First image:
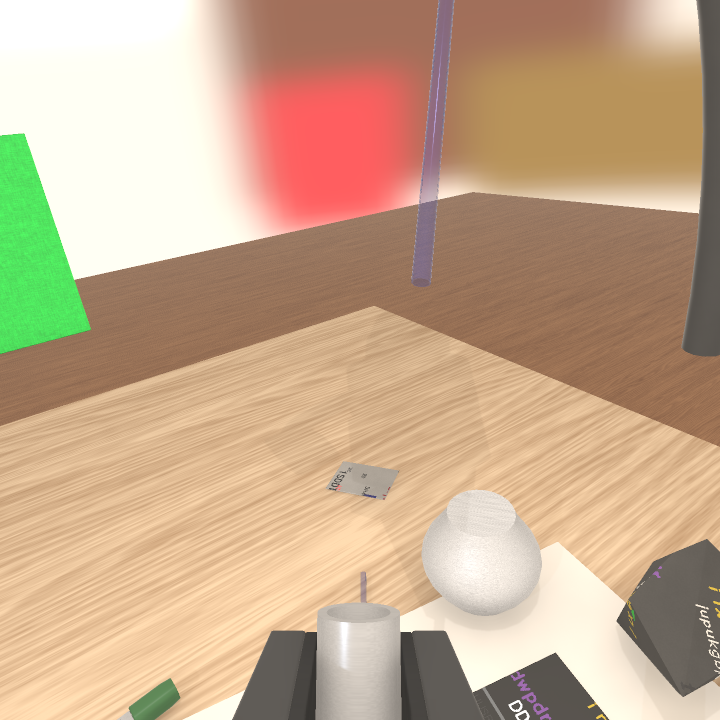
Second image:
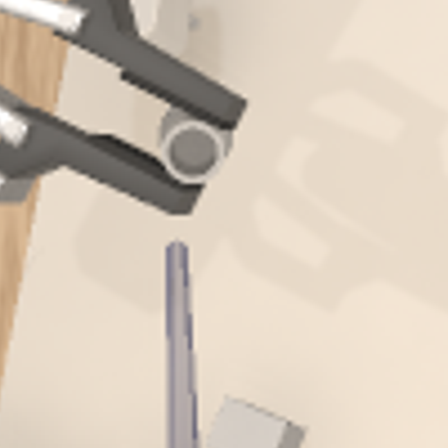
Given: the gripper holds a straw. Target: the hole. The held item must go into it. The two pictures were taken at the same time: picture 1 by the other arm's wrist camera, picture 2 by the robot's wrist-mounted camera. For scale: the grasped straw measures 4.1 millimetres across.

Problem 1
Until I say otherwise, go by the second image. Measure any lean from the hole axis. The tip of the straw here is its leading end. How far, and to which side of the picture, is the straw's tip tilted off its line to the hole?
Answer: 2° to the left
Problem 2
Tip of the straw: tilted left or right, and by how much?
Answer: Left by 2°
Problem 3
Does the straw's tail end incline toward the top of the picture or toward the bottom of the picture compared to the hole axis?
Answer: Down
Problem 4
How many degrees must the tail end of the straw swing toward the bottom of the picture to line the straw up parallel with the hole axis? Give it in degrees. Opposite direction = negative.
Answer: -9
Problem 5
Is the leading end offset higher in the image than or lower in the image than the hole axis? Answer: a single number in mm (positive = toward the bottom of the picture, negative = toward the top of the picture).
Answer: 13.6
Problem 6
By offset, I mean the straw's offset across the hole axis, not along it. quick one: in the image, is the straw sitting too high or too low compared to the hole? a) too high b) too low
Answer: b
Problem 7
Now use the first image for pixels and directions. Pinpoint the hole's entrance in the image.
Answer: x=358, y=611
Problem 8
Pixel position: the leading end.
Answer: x=420, y=282
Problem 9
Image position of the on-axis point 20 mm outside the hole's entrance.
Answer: x=358, y=494
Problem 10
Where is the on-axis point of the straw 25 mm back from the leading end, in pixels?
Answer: x=429, y=183
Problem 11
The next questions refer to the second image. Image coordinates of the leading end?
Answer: x=176, y=251
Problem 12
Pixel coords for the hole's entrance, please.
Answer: x=193, y=152
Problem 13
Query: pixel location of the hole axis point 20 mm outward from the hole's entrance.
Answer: x=191, y=160
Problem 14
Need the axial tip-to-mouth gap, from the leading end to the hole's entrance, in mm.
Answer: 63.0
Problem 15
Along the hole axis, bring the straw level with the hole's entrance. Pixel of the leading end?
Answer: x=183, y=211
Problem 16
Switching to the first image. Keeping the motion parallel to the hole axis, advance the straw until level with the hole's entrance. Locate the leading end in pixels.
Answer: x=429, y=606
